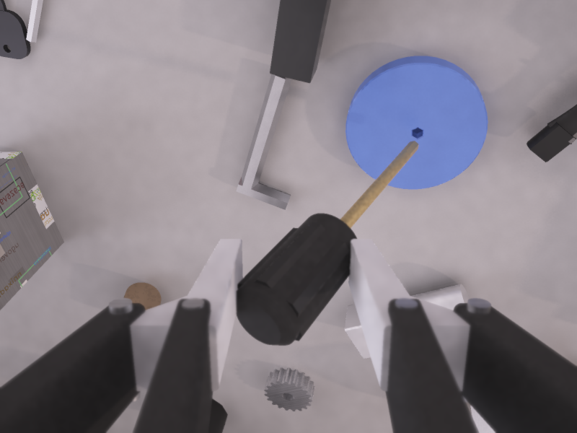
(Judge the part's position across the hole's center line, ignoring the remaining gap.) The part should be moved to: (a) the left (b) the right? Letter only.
b

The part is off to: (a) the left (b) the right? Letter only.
a

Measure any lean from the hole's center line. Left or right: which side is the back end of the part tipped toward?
Left
